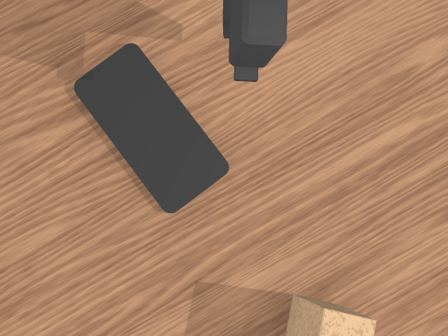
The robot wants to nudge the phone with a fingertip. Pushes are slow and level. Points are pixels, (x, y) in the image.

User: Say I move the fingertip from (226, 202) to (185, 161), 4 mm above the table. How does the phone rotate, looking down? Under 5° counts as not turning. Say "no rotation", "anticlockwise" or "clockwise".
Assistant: no rotation
